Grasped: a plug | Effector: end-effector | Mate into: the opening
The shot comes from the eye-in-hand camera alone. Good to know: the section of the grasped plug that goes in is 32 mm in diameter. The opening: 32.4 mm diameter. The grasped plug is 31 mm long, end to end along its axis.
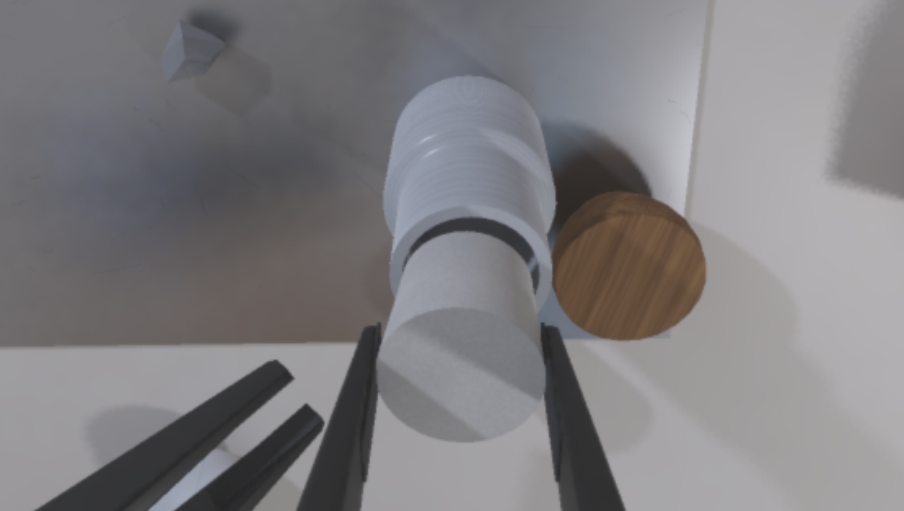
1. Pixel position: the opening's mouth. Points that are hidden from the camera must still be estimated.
[470, 276]
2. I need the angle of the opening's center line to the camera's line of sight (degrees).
34 degrees
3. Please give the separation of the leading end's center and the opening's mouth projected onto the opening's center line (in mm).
3.5 mm
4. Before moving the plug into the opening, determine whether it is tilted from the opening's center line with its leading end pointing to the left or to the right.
Right
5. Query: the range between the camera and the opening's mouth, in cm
19.5 cm
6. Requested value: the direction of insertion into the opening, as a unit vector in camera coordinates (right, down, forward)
[0.00, -0.42, 0.91]
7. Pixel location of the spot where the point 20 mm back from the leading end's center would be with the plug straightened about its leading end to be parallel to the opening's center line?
[467, 343]
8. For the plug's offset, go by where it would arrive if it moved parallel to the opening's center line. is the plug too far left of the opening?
yes
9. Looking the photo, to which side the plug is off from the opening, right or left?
Left
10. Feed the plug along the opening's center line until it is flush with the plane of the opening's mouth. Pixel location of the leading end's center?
[466, 279]
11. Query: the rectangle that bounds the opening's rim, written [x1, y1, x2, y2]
[402, 217, 539, 332]
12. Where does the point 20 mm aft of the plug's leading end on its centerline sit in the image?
[462, 343]
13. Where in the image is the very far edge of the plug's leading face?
[467, 340]
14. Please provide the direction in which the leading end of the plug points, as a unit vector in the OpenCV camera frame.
[0.05, -0.42, 0.91]
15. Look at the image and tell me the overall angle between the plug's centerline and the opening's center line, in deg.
3 degrees
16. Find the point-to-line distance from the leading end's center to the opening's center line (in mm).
1.2 mm
